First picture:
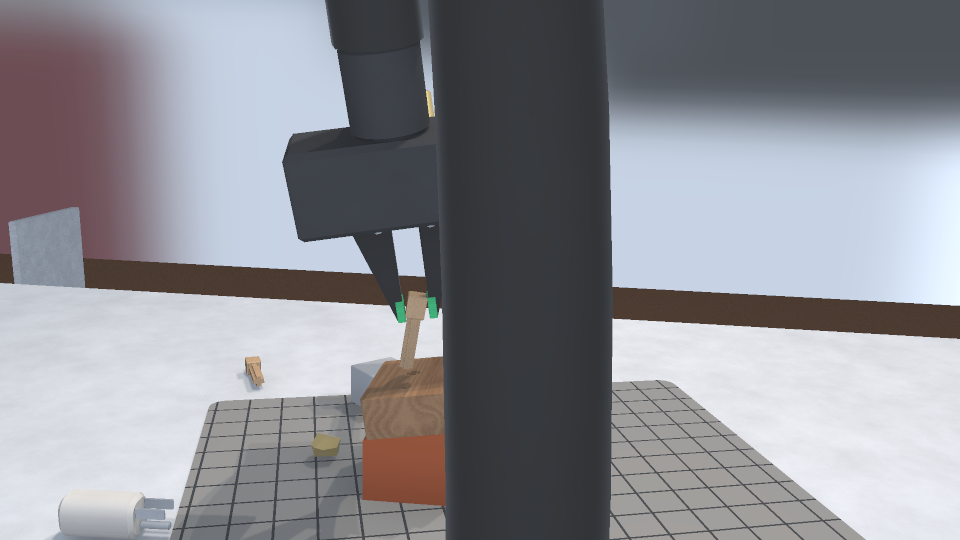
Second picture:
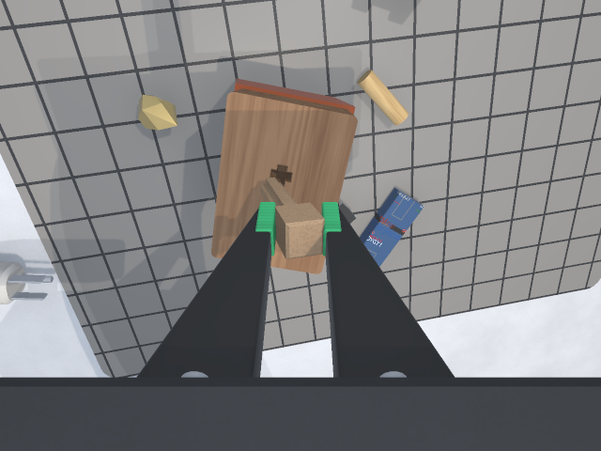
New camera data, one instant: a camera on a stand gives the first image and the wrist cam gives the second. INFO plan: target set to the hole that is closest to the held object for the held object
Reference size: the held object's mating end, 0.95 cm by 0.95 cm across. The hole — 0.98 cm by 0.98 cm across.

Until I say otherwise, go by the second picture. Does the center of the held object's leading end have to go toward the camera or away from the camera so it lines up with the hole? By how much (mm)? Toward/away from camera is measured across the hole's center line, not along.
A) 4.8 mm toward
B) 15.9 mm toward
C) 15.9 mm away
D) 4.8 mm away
A
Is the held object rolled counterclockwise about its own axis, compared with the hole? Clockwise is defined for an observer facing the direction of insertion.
yes
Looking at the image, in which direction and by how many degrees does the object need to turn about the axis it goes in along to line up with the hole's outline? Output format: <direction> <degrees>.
clockwise 11
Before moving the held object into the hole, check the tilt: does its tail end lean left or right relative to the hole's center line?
right
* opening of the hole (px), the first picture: (413, 372)
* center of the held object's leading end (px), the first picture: (405, 366)
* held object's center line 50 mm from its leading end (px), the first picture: (417, 300)
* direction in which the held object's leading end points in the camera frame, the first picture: [-0.18, 0.96, 0.21]
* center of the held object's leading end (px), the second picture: (270, 187)
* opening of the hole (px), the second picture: (280, 176)
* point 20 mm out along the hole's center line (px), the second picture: (278, 188)
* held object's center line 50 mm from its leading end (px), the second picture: (301, 234)
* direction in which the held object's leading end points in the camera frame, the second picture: [-0.29, -0.41, 0.86]
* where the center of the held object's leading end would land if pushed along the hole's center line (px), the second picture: (271, 183)
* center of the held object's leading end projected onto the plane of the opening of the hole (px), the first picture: (407, 375)
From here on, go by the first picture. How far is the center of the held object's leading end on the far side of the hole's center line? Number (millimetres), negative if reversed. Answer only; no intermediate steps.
-3.6
